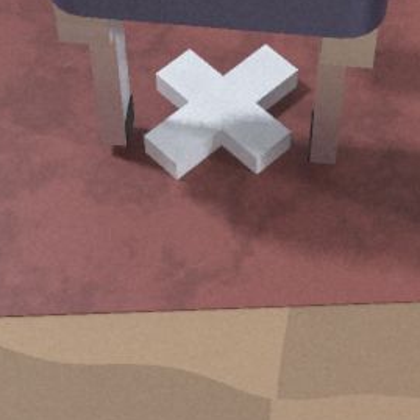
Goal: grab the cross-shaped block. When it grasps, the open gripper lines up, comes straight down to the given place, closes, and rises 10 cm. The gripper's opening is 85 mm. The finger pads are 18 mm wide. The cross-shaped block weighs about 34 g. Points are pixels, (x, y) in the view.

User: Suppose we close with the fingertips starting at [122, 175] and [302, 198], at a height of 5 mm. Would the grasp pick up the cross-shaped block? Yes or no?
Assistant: No
